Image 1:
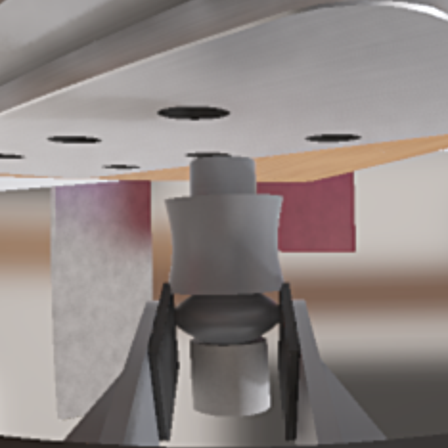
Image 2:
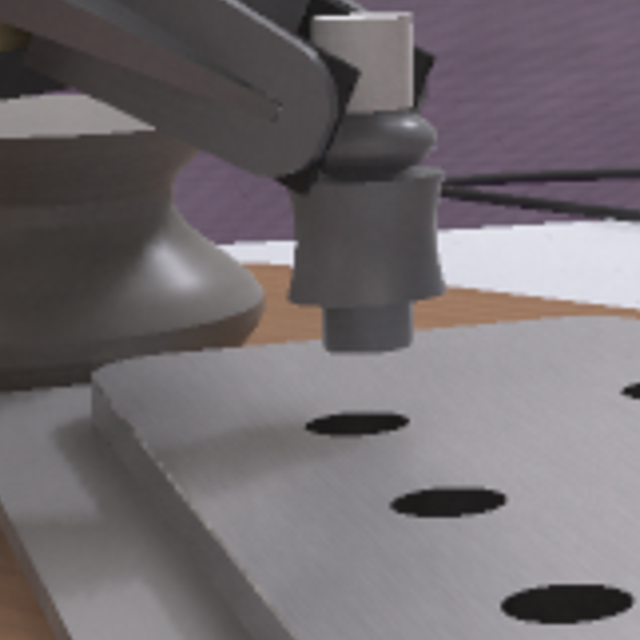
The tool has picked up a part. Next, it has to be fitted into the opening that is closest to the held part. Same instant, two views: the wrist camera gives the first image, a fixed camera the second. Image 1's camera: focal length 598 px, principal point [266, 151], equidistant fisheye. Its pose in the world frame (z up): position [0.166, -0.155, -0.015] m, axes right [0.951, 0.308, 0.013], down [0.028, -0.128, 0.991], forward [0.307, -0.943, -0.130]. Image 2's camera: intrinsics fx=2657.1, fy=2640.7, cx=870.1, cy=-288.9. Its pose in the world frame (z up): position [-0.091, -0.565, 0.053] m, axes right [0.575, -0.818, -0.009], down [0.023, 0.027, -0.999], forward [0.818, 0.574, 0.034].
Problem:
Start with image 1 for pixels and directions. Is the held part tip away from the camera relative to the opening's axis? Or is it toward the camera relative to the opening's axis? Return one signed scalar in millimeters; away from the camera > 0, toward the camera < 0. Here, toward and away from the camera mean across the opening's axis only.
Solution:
-2.0

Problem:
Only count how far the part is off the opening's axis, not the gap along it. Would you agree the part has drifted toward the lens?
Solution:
Yes

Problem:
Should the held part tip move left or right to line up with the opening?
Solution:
Left

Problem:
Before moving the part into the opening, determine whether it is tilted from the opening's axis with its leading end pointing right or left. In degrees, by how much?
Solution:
Left, 1°

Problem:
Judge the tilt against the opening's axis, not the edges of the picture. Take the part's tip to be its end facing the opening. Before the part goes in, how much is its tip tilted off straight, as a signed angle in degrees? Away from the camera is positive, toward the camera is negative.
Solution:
+2°

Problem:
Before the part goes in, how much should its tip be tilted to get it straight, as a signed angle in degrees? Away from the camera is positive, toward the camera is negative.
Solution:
-2°

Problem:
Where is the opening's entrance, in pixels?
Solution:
[193, 113]

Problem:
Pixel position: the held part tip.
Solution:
[222, 160]

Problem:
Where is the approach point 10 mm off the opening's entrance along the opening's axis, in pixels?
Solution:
[193, 161]

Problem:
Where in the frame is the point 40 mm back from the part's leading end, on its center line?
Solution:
[229, 359]

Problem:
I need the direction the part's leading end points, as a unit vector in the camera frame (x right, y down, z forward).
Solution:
[-0.04, -0.99, 0.16]

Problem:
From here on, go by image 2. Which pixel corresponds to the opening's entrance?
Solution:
[357, 423]

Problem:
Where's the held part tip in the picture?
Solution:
[368, 346]

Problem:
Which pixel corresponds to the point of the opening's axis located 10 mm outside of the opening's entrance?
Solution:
[357, 356]

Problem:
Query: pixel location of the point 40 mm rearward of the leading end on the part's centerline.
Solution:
[363, 81]

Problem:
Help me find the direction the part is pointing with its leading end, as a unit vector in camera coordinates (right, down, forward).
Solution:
[0.03, 1.00, -0.06]

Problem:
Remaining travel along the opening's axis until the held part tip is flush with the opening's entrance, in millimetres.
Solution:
10.1 mm

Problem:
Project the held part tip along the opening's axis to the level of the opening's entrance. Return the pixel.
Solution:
[368, 414]

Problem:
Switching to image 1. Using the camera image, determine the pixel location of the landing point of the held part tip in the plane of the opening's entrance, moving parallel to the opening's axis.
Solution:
[222, 111]
